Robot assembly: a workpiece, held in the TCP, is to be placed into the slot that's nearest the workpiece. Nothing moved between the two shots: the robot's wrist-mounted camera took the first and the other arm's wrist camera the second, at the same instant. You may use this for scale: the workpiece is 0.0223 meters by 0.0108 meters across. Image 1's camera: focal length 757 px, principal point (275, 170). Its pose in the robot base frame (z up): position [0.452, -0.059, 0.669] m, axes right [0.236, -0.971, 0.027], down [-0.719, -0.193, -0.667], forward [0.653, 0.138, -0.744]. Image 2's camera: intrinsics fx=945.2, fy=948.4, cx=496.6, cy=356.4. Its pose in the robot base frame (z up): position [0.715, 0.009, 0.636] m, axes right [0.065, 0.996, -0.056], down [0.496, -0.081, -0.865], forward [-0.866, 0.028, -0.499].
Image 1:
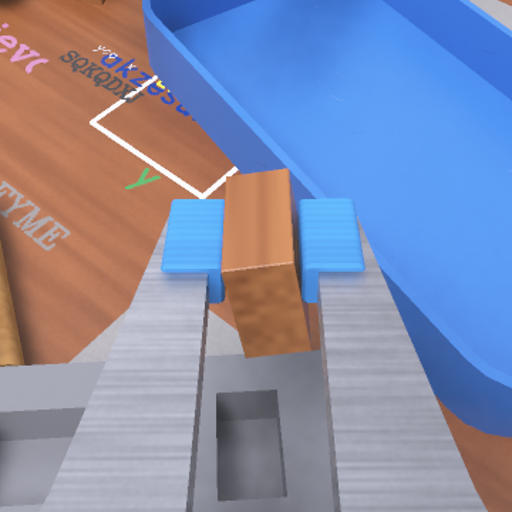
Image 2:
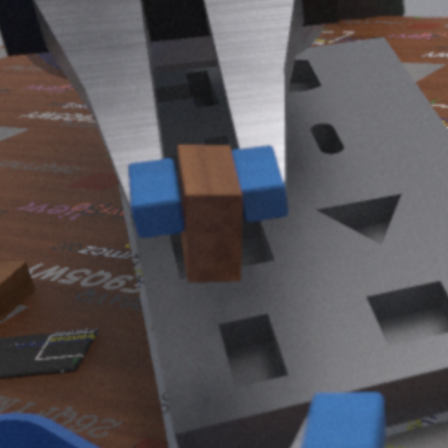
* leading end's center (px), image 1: (277, 303)
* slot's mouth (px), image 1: (249, 441)
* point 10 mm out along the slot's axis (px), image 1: (248, 408)
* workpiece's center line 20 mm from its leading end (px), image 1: (257, 218)
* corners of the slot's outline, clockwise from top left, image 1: (215, 393), (277, 389), (287, 496), (217, 501)
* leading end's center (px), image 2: (209, 254)
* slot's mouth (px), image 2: (252, 349)
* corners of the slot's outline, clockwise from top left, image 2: (218, 324), (268, 313), (288, 375), (235, 387)
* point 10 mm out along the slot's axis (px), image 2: (246, 318)
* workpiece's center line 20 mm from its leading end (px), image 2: (208, 171)
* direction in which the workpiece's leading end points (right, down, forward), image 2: [-0.17, 0.79, 0.58]
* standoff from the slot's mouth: 32.7 mm
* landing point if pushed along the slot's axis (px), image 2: (233, 364)
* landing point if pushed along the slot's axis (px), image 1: (275, 423)
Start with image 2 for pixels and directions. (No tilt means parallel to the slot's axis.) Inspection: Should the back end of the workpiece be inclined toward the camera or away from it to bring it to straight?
The back end should be inclined 4° toward the camera.
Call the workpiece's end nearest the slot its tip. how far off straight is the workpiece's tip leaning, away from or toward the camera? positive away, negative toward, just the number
-4°
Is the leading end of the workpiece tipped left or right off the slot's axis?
left
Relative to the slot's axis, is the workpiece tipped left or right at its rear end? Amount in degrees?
right, 10°
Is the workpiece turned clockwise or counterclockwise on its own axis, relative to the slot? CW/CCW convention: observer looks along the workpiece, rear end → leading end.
clockwise
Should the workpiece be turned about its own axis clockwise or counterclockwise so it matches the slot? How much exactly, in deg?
counterclockwise, 4°
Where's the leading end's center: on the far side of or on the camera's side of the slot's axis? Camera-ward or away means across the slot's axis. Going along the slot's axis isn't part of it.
camera's side
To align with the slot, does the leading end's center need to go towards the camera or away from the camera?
away
